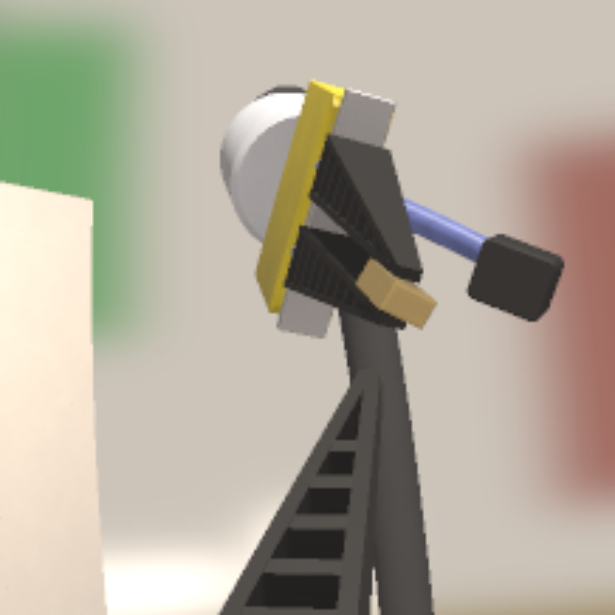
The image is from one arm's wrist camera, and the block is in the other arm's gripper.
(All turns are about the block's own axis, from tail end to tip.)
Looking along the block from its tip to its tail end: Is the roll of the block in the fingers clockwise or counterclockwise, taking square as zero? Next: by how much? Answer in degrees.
14° clockwise
